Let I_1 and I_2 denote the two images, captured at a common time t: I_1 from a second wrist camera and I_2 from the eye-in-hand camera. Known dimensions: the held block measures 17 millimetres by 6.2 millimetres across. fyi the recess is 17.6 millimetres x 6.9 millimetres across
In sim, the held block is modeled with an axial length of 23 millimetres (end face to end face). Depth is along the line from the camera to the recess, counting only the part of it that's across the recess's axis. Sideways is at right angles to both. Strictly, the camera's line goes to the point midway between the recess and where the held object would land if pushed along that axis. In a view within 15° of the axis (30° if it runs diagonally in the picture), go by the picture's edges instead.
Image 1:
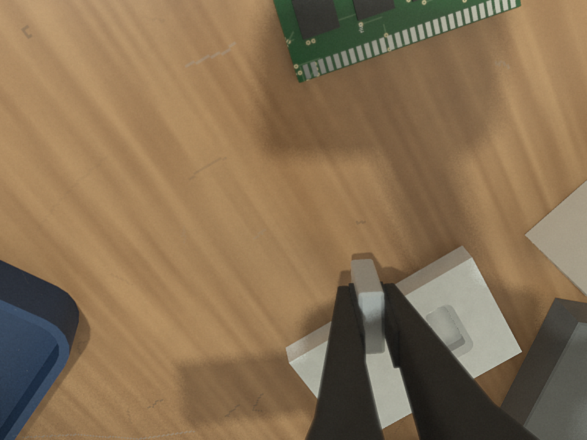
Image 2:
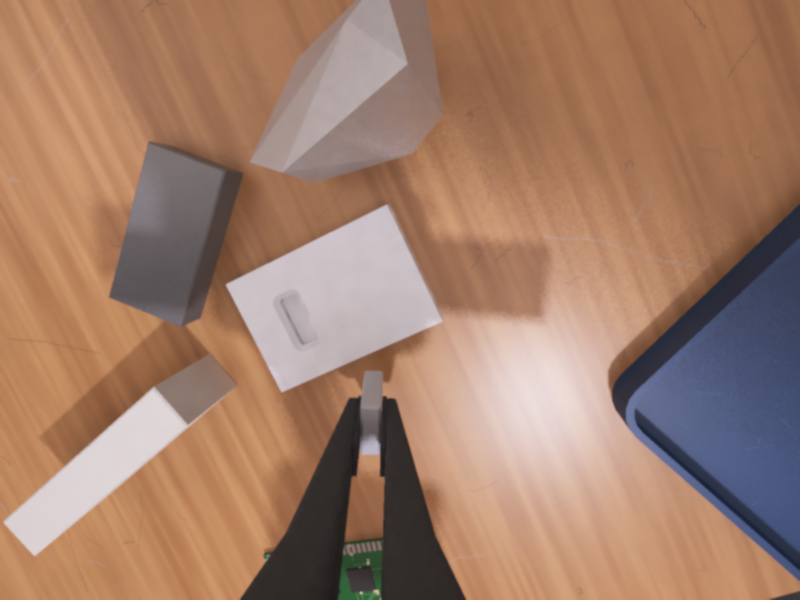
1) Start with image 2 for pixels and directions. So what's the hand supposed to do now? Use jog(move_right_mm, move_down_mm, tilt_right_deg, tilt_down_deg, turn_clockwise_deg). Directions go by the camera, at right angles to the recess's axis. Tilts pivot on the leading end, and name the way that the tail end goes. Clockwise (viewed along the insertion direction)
jog(-26.7, -23.4, -7, -9, -28)
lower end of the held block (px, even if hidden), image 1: [362, 286]
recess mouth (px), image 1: [448, 333]
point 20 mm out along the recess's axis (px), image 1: [474, 376]
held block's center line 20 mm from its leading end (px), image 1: [370, 318]
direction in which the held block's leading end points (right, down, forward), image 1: [-0.01, -0.30, 0.95]
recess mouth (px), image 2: [297, 320]
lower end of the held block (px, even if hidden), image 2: [373, 392]
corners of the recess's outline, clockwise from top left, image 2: [276, 301], [294, 293], [317, 339], [300, 347]
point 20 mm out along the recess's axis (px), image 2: [276, 335]
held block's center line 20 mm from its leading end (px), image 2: [371, 425]
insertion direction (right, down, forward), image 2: [0.12, -0.17, 0.98]
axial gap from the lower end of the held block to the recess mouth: 3 mm
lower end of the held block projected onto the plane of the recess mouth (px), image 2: [374, 389]
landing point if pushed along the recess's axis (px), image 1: [360, 281]
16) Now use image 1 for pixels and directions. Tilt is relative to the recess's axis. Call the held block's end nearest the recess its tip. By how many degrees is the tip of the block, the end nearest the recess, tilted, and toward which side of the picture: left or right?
3° to the right
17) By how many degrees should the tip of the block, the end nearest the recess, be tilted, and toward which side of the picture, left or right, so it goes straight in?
3° to the left
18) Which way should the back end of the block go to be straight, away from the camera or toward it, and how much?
Away from the camera, 11 degrees.
